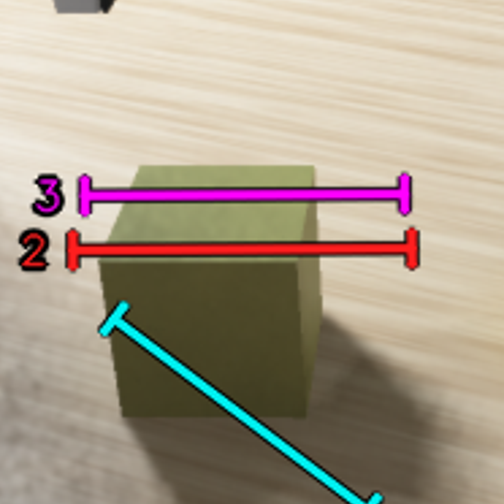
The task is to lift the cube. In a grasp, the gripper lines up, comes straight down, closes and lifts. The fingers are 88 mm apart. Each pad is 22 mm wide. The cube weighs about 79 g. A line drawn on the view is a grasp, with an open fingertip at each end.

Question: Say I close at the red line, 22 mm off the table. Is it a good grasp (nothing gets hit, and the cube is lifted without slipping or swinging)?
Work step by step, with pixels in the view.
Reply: Open fingertips: (72, 250) and (412, 248)
Way in: clear.
The fingers overlap it by 23 mm from their tips.
Width at the pads: 44 mm
Once gripped, the pads press on it head-on.
Weight: about 79 g
Center of mass: (220, 288), 18 mm horizontally from the middle of where it's gripped
The pads can hold that.
Answer: Yes
